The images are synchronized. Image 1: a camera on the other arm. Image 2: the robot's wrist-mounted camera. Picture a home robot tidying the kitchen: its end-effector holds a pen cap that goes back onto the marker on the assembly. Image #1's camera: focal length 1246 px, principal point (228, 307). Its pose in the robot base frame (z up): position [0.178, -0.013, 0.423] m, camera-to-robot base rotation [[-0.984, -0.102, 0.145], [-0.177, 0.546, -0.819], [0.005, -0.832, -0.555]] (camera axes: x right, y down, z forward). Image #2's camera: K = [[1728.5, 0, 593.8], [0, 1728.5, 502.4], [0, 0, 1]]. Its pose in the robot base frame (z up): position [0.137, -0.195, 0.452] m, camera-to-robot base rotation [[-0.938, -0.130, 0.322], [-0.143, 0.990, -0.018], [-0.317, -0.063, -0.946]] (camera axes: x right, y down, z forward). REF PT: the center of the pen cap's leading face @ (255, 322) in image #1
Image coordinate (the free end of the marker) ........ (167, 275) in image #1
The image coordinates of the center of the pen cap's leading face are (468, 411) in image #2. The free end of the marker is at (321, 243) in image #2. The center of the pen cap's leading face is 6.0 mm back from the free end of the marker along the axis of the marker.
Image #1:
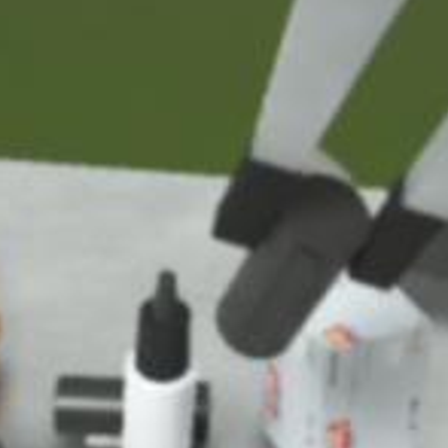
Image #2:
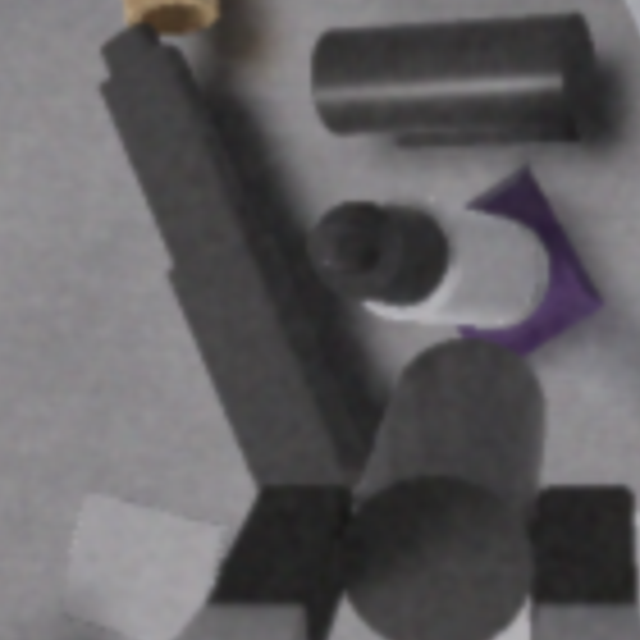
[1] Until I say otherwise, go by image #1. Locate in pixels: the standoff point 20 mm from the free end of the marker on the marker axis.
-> (172, 197)

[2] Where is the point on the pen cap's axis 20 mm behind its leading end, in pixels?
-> (288, 271)

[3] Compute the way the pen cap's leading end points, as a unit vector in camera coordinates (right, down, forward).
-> [-0.28, 0.47, 0.84]

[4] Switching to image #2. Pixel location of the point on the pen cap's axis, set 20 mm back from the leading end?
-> (454, 482)

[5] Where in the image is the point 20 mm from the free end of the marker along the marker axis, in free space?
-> (239, 230)

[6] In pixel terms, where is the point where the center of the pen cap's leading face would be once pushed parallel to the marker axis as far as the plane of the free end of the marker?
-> (486, 409)

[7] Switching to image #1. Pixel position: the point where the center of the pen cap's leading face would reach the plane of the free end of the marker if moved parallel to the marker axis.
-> (252, 345)

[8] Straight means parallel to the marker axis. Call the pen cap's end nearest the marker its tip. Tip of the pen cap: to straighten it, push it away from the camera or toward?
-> Toward

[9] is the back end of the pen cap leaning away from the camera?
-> no

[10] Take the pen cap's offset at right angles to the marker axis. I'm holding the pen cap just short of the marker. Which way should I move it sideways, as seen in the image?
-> Left.

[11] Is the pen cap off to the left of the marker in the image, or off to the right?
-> It's off to the right.

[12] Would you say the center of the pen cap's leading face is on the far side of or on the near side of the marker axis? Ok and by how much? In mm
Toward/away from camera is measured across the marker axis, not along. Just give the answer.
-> 18.1 mm to the near side

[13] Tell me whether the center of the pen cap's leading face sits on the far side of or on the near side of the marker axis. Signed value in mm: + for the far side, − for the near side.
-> -18.1

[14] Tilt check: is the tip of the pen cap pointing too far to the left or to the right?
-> left
